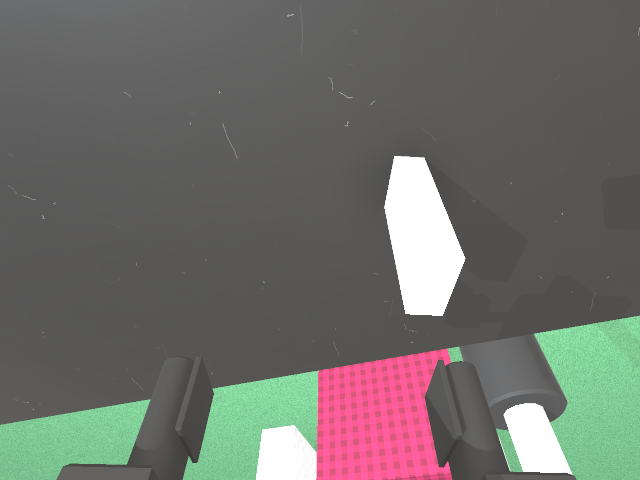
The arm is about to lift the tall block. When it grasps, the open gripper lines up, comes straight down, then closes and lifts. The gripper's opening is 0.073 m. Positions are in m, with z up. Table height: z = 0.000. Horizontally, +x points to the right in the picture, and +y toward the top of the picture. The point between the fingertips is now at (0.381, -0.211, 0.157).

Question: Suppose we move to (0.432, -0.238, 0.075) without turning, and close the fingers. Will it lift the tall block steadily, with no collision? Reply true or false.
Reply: true

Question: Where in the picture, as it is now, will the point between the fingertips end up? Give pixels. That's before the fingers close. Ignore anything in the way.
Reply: (416, 266)

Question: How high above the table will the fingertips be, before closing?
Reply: 0.075 m
